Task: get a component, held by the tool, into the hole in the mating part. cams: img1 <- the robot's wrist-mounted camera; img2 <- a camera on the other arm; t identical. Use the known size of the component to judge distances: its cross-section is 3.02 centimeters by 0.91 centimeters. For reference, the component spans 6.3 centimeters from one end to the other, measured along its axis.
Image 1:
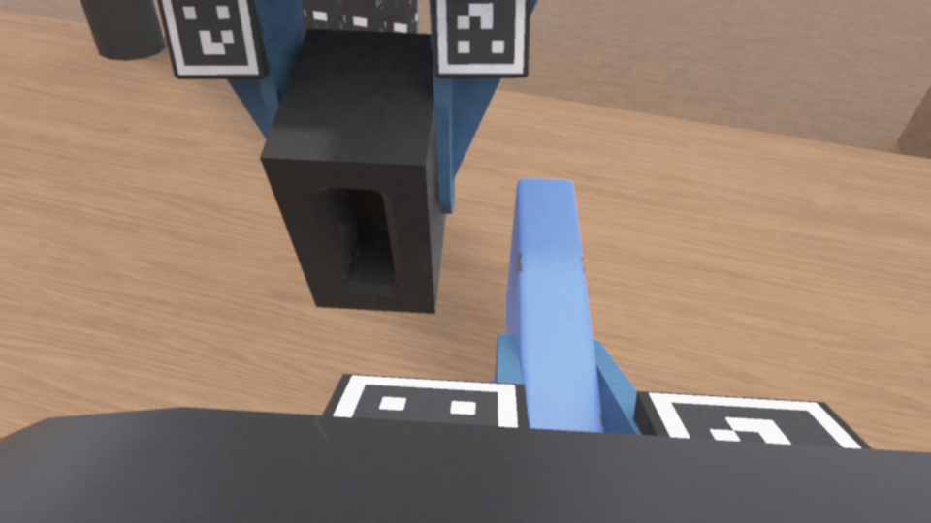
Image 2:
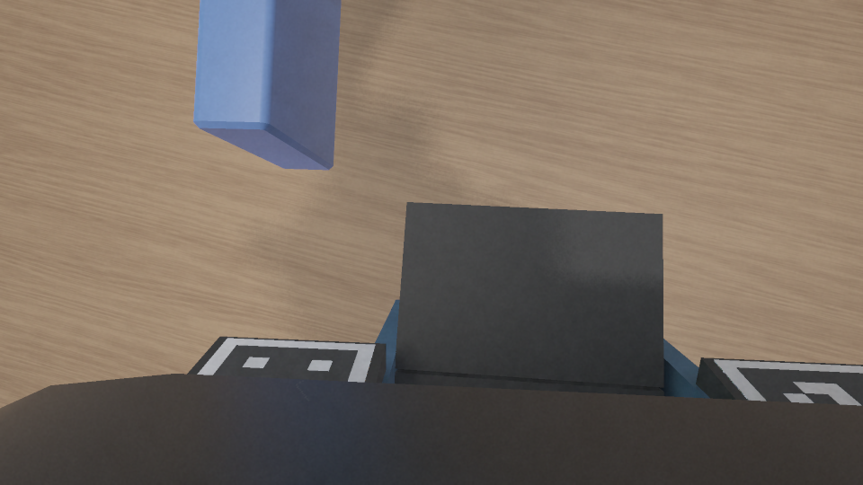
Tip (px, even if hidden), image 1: (536, 244)
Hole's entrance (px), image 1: (361, 248)
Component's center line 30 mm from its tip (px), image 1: (543, 390)
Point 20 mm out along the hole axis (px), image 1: (344, 332)
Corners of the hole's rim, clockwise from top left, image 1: (319, 194), (380, 197), (395, 292), (346, 289)
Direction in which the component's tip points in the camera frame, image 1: [0.05, -0.72, 0.69]
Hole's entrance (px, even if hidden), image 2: (514, 244)
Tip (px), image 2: (275, 152)
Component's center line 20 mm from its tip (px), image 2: (282, 11)
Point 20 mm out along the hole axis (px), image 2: (519, 125)
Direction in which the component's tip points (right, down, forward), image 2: [-0.04, 1.00, -0.03]
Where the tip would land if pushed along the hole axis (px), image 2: (268, 212)
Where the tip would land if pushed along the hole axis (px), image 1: (535, 207)
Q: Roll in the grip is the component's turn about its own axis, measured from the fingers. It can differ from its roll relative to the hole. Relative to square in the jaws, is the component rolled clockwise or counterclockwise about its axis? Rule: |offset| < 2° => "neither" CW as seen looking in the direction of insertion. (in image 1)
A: neither
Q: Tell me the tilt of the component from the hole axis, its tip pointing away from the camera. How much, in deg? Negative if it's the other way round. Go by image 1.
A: 8
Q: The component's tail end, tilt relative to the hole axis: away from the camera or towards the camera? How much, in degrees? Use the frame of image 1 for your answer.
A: Towards, 8°
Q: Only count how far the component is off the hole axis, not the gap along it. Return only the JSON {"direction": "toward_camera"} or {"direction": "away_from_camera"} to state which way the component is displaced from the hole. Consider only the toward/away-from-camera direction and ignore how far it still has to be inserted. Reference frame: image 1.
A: {"direction": "toward_camera"}
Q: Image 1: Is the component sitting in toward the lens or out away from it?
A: in
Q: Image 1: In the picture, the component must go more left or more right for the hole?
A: More left
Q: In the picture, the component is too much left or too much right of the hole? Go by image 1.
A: Too much right
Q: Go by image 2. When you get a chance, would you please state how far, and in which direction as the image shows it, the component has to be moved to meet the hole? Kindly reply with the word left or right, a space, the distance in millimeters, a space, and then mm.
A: right 36.5 mm
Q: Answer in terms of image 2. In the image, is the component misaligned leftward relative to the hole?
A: Yes
